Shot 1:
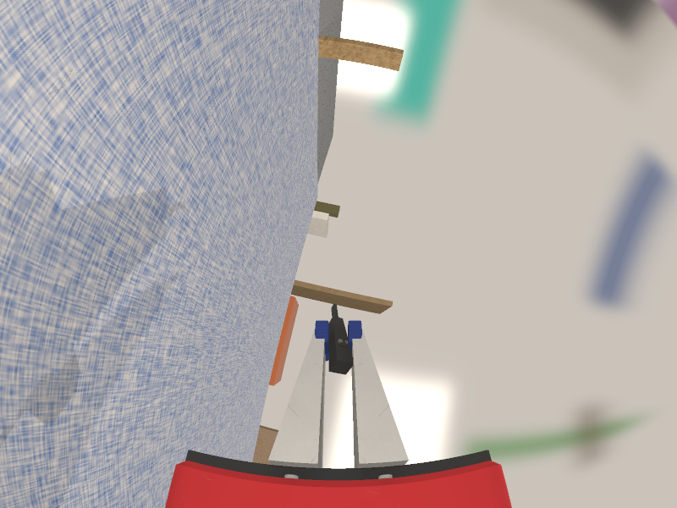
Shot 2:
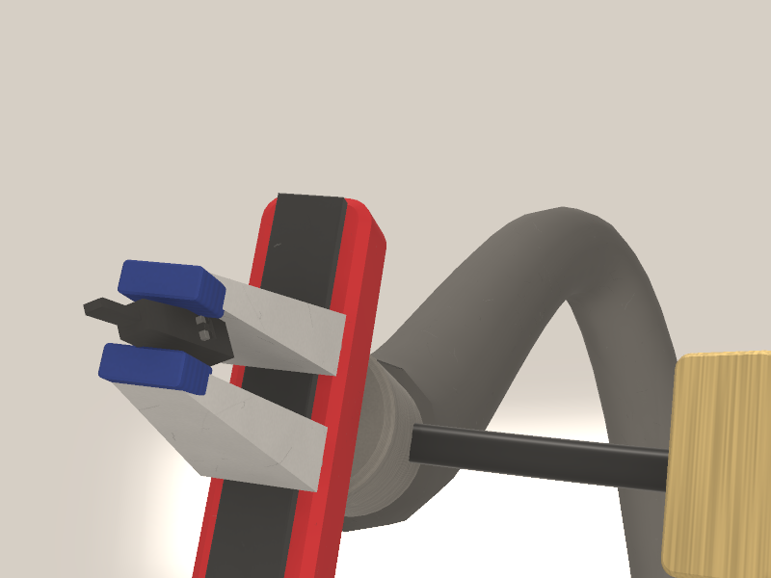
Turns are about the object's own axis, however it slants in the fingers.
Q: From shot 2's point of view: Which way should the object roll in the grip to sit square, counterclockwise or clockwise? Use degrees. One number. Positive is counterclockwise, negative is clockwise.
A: -25
